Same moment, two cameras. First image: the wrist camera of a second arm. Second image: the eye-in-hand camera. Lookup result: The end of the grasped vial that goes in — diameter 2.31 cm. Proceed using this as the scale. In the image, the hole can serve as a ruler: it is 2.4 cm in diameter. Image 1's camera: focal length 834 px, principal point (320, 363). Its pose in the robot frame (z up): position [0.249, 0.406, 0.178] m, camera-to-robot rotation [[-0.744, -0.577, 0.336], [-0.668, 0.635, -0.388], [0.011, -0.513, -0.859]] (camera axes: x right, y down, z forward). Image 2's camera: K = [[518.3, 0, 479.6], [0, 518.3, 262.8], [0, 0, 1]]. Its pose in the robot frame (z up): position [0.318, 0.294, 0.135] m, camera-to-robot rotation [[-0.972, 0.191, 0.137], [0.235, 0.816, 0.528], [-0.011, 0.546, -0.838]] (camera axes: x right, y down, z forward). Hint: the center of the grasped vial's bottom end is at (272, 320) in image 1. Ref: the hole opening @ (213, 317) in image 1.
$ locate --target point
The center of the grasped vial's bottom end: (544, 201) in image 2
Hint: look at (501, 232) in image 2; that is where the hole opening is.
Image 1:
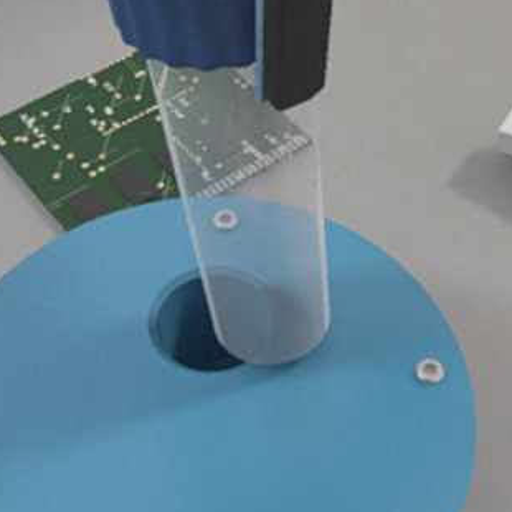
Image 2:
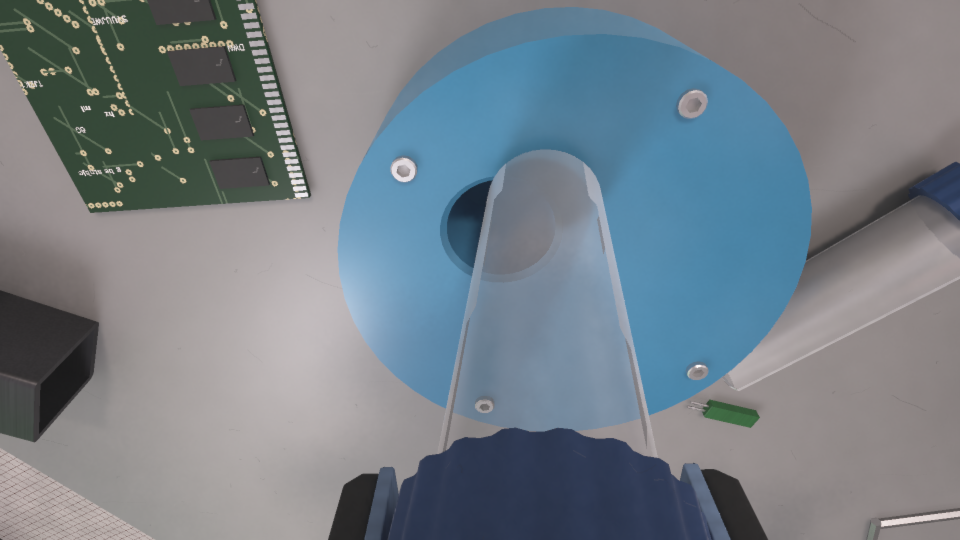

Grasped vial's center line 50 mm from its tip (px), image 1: (240, 117)
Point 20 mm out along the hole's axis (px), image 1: (202, 256)
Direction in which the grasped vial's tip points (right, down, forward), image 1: [0.05, 0.57, 0.82]
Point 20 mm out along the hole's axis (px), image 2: (503, 286)
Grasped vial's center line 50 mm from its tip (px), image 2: (544, 381)
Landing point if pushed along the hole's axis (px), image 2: (542, 196)
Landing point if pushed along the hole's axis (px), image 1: (272, 326)
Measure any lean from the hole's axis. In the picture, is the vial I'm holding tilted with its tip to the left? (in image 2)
No
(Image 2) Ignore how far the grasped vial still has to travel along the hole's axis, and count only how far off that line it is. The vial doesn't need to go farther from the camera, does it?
Yes, it does.
